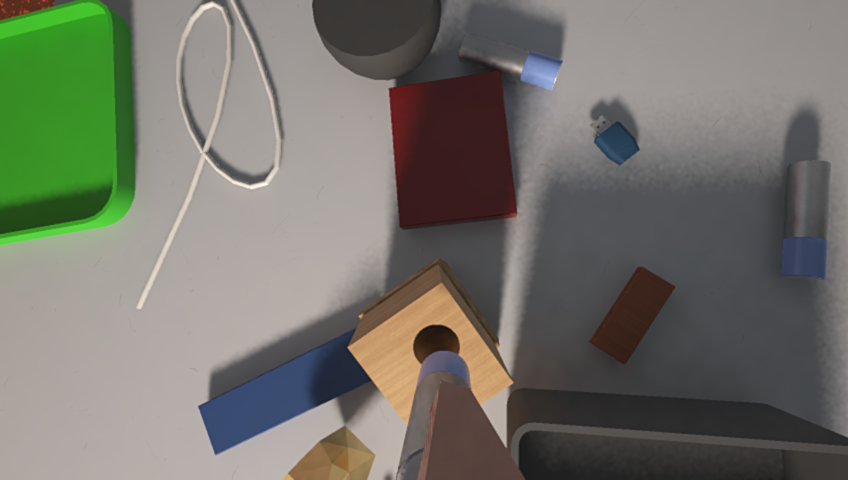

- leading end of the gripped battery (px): [444, 375]
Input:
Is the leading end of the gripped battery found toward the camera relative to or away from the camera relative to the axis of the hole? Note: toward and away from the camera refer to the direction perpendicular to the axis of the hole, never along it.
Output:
away
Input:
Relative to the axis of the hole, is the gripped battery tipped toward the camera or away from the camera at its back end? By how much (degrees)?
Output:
5 degrees toward
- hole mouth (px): [436, 347]
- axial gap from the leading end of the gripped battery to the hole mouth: 19.0 mm
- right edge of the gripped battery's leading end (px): [469, 373]
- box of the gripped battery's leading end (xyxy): [419, 350, 469, 399]
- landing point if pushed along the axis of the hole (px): [441, 349]
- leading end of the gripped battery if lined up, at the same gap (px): [438, 372]
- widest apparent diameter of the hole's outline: 47 px
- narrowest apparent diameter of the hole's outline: 45 px
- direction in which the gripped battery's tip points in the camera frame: [0.06, -0.05, 1.00]
